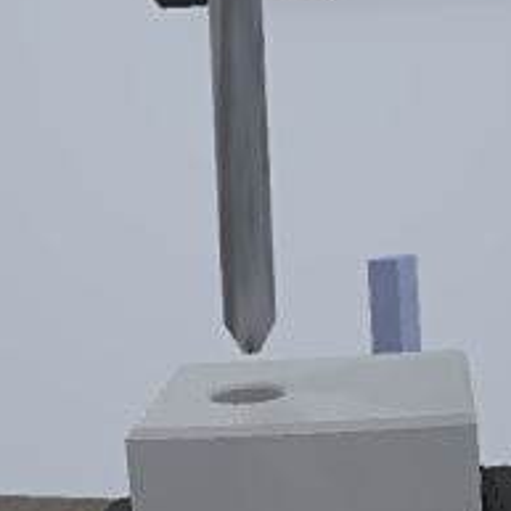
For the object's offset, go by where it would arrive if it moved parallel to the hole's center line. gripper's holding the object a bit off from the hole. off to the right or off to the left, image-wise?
to the right
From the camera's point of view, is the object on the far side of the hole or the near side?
The far side
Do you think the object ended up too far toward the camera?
No
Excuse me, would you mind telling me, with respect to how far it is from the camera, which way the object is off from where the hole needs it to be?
Too far from the camera
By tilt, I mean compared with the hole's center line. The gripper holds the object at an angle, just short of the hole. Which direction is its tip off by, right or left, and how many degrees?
Left, 2 degrees
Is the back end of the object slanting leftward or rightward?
It slants rightward.
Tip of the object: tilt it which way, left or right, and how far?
2° to the right
